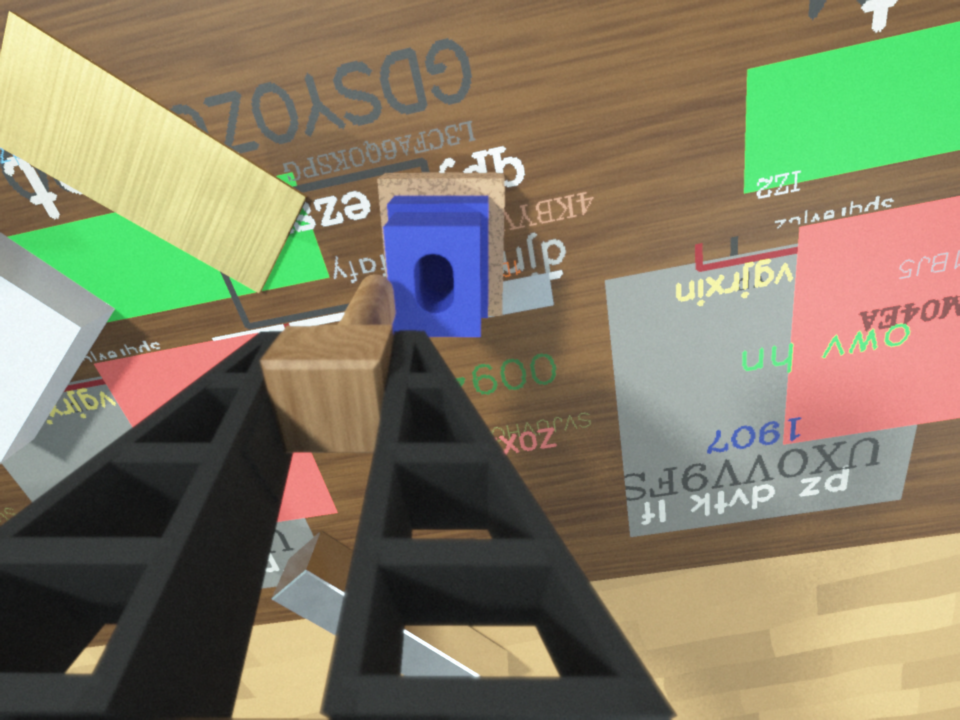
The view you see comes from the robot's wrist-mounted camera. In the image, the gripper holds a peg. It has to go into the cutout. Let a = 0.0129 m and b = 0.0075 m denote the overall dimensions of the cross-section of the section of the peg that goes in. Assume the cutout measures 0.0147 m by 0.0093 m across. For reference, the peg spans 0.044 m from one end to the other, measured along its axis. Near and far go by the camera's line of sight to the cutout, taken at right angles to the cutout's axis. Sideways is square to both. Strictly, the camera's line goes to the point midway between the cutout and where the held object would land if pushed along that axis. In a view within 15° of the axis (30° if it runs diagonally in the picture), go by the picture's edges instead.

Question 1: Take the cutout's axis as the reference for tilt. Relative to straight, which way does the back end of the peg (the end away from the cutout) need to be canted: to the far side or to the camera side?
Camera side

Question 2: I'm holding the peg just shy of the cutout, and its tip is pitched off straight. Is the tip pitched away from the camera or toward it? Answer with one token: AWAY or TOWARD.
TOWARD

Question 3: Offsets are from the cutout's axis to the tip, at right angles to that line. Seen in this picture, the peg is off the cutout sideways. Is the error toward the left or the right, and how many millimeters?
Toward the left, 10.5 mm

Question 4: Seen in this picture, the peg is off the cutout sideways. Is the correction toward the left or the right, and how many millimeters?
Toward the right, 10.5 mm

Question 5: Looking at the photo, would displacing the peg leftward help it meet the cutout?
No

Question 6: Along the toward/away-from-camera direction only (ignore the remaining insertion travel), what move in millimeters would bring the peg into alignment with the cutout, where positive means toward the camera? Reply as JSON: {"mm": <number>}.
{"mm": 7.7}

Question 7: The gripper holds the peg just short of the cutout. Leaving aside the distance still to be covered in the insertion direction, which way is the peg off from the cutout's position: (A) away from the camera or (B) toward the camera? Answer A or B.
A
